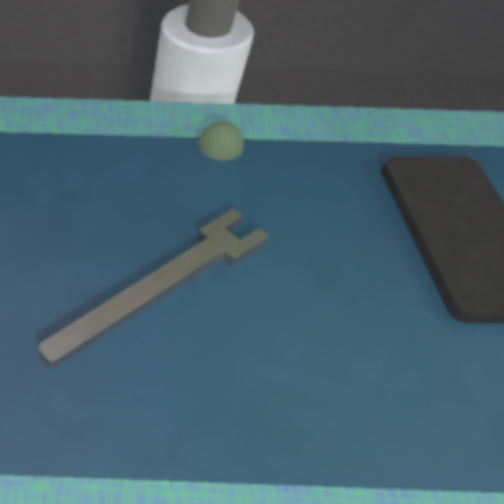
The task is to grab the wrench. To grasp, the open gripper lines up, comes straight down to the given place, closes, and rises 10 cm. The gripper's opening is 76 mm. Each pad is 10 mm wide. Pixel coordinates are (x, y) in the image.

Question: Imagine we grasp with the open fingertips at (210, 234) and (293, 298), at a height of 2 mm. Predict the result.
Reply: A finger hits the wrench on the way in.
